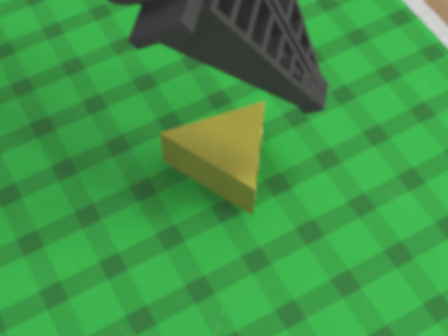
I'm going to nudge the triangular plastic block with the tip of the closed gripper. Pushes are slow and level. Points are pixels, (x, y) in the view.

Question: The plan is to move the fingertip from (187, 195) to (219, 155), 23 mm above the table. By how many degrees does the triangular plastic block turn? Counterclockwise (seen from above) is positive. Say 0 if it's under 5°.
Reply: 0
